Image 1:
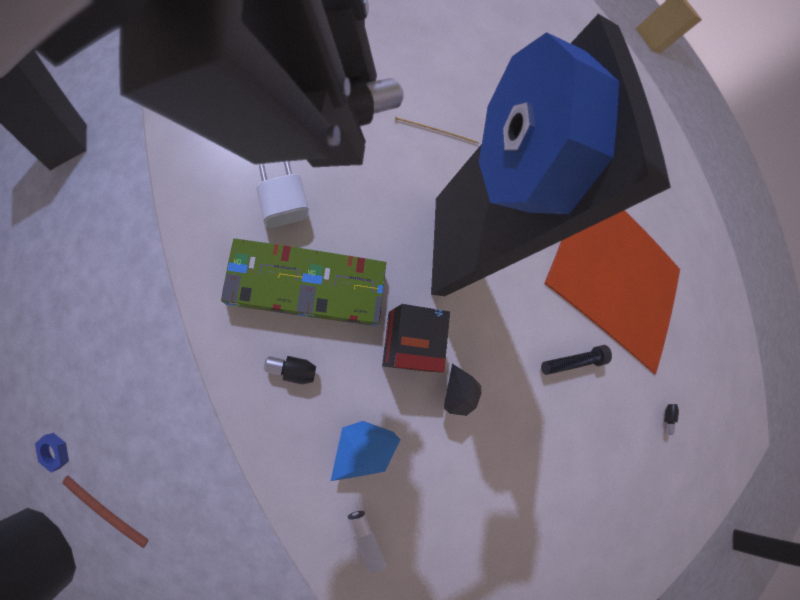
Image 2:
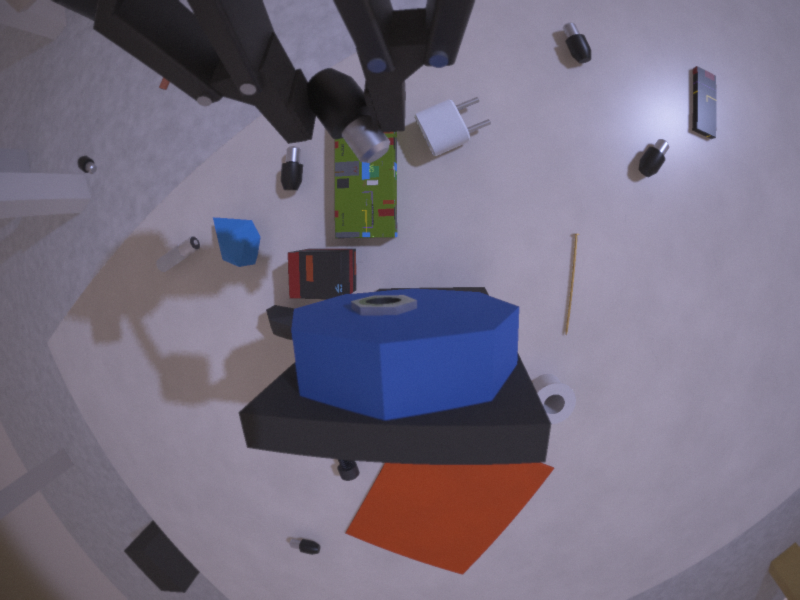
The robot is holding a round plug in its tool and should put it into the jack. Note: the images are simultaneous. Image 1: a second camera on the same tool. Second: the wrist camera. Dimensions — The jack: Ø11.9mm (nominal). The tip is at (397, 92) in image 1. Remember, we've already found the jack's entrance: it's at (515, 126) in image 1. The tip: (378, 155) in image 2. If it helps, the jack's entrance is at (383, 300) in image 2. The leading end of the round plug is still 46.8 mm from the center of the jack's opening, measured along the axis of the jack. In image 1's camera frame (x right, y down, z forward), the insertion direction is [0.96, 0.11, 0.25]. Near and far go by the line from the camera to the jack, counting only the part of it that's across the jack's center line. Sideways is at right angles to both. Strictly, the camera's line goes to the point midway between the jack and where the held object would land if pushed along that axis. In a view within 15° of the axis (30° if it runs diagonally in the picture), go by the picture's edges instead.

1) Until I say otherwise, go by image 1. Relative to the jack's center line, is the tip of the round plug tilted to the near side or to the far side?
far side

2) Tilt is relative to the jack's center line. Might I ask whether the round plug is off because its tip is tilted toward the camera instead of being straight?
No

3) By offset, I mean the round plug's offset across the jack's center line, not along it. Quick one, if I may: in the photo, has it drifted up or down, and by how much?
Up, 0.8 mm

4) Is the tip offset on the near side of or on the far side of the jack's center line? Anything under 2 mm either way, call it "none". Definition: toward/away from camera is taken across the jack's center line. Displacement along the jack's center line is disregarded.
none

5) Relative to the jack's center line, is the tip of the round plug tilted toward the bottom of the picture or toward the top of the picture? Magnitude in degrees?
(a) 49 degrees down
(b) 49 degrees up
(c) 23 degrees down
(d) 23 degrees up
d

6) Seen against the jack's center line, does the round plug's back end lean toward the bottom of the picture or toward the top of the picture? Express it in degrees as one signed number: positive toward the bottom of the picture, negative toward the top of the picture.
23
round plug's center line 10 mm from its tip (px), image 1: (372, 98)
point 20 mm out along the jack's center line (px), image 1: (468, 111)
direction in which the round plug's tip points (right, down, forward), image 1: [0.84, -0.43, 0.32]
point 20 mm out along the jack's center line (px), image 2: (380, 239)
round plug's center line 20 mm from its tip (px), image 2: (343, 109)
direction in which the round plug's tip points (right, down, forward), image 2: [0.57, 0.81, 0.12]
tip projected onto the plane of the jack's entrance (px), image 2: (384, 301)
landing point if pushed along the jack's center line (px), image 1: (516, 124)

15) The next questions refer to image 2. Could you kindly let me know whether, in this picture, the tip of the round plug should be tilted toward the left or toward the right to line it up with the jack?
The tip should be tilted toward the left.
